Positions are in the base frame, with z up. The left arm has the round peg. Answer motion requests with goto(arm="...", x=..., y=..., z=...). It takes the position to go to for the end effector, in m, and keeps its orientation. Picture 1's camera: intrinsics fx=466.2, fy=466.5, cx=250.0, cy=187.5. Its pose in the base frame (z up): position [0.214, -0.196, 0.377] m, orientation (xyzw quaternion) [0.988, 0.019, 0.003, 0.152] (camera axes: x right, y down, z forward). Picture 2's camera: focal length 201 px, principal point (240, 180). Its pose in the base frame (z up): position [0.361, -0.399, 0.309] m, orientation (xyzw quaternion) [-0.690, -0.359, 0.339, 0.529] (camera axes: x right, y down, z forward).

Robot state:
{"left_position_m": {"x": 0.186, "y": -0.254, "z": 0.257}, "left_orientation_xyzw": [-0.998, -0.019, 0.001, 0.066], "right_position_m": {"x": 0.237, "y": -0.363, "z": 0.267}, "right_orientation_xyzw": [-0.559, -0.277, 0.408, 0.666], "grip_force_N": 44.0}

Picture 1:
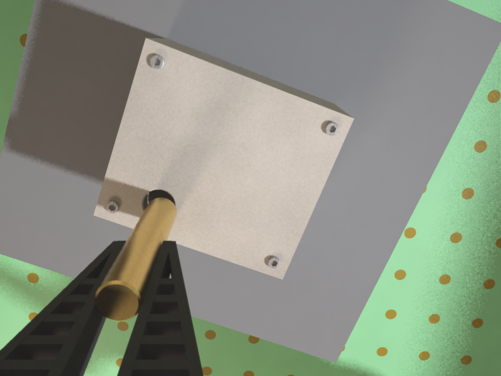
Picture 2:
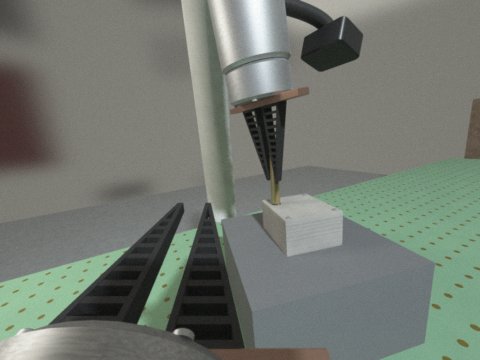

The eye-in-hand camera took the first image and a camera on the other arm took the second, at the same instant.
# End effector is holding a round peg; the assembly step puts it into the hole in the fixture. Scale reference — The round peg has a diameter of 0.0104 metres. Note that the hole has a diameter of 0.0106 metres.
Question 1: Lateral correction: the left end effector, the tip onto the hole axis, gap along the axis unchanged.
goto(arm="left", x=0.185, y=-0.252, z=0.257)

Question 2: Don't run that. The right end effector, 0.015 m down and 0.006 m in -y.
goto(arm="right", x=0.237, y=-0.369, z=0.252)
